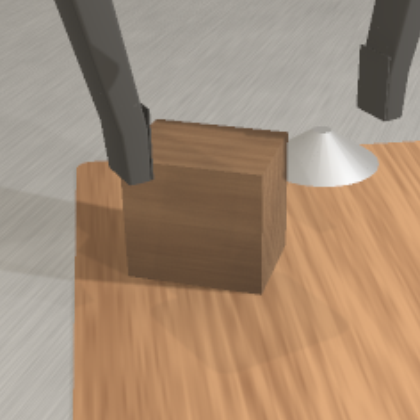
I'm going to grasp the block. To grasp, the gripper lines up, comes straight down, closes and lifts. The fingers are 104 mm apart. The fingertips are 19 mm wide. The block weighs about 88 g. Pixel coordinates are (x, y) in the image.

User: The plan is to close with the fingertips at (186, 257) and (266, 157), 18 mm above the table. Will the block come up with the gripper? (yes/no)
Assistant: yes
